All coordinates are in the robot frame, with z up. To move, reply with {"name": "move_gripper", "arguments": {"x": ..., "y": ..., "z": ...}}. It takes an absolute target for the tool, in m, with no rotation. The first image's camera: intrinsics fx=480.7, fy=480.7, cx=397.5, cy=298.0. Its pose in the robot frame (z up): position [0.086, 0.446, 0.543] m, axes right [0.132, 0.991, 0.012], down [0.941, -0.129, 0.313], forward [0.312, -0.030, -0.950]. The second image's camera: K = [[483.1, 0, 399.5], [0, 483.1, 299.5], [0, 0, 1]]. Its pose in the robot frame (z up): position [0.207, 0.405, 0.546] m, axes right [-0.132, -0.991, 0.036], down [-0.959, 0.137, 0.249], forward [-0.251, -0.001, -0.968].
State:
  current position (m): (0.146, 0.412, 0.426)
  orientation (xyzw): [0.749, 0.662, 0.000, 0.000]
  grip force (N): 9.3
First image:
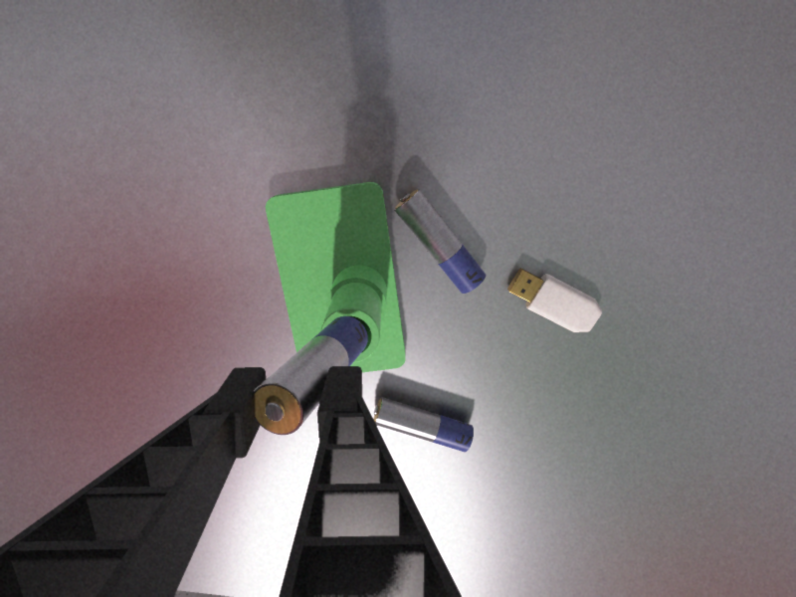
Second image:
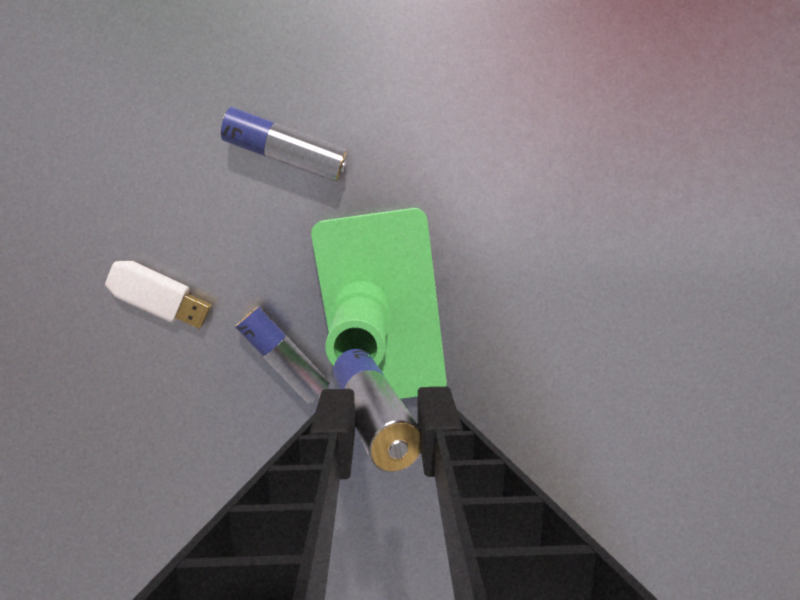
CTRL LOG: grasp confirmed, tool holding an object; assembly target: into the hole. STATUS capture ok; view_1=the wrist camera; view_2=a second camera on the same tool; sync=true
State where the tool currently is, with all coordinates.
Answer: (0.146, 0.412, 0.426)
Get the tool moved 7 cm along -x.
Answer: {"name": "move_gripper", "arguments": {"x": 0.076, "y": 0.412, "z": 0.426}}
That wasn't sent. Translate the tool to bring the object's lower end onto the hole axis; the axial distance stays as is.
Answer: {"name": "move_gripper", "arguments": {"x": 0.150, "y": 0.411, "z": 0.426}}
